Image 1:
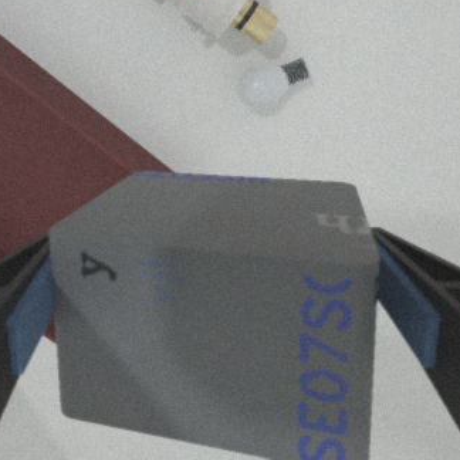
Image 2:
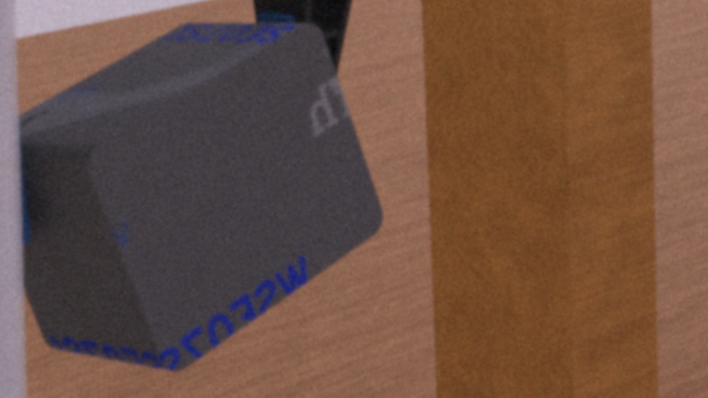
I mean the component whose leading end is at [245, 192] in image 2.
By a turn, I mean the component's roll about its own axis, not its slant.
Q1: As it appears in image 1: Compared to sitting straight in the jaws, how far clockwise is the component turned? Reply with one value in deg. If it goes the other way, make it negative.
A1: 15
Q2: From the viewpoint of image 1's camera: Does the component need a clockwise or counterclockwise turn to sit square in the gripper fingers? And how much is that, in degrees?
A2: Counterclockwise, 15°
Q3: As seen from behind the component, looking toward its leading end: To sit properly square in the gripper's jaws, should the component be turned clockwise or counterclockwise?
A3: Counterclockwise
